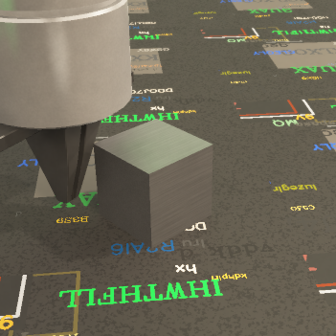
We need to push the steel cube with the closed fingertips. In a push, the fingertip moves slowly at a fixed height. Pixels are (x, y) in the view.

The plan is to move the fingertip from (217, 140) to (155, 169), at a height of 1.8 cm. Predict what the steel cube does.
It slides, and turns counterclockwise by about 15° (seen from above).
